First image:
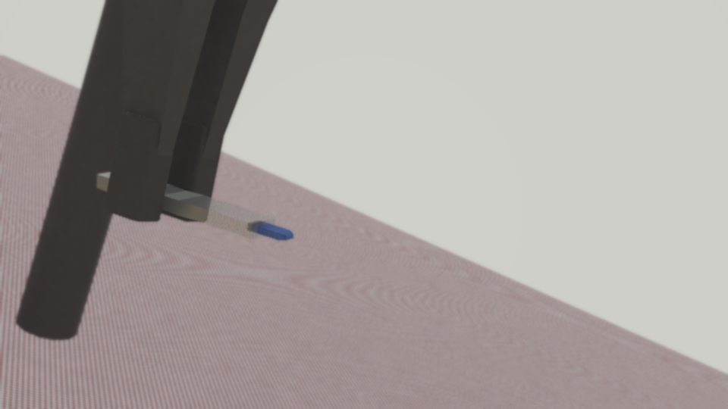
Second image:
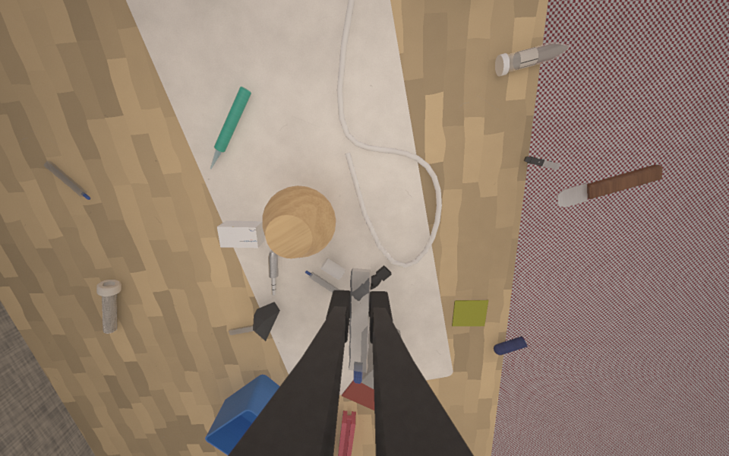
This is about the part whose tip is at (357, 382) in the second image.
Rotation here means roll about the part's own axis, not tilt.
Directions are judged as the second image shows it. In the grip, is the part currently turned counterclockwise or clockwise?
clockwise

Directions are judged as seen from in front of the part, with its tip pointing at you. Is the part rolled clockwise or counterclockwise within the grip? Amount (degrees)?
counterclockwise, 10°
